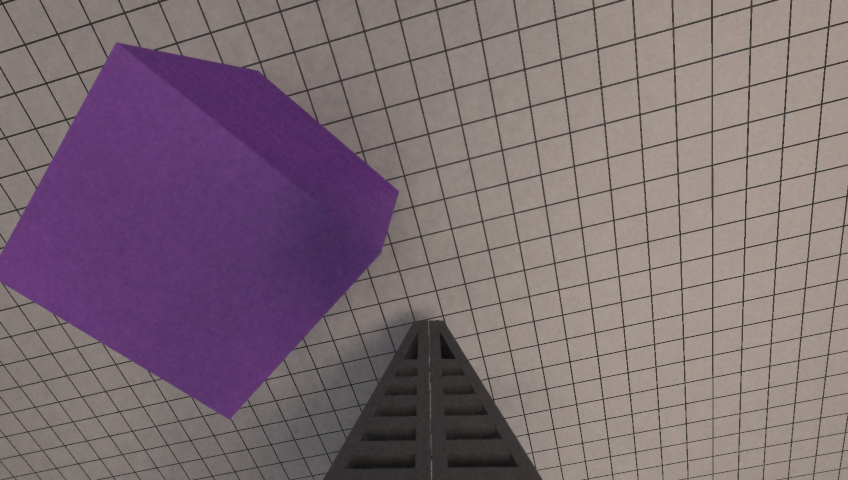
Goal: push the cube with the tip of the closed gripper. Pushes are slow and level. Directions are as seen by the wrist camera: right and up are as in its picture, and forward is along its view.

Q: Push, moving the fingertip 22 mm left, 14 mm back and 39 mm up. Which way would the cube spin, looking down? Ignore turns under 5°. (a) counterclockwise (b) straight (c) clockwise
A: a
